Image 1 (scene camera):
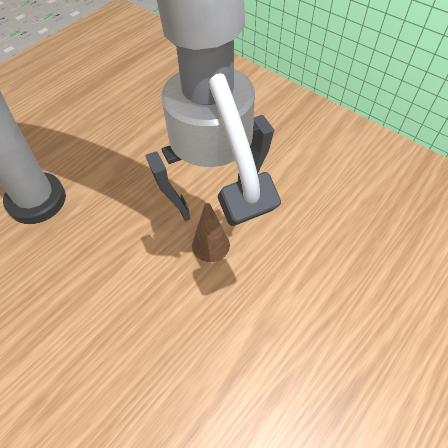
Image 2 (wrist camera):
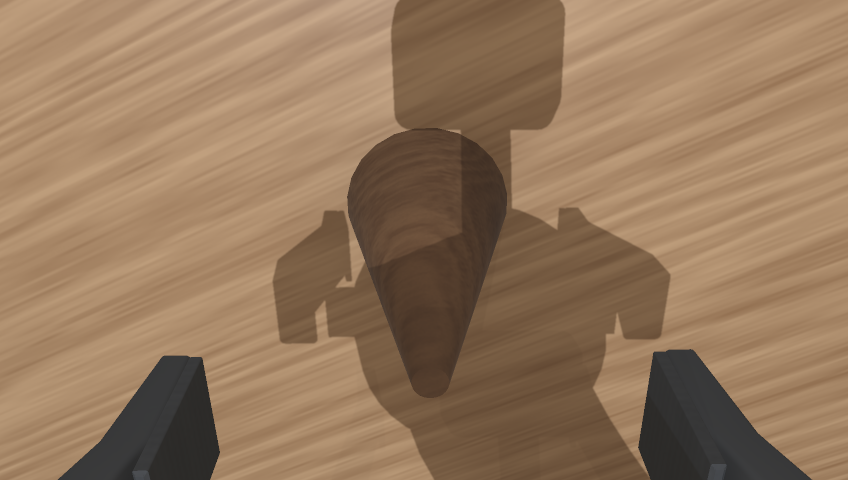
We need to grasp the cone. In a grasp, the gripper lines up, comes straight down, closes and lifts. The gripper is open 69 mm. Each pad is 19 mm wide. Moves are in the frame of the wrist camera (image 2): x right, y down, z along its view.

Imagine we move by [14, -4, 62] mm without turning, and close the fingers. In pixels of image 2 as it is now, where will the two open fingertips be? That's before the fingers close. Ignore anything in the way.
[345, 328] and [622, 325]

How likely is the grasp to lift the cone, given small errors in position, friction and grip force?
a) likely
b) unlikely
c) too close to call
a

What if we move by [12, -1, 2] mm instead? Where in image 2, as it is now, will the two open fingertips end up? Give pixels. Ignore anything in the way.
[292, 396] and [715, 391]

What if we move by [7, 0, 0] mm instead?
[255, 405] and [687, 400]

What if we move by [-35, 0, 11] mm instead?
[35, 390] and [427, 385]
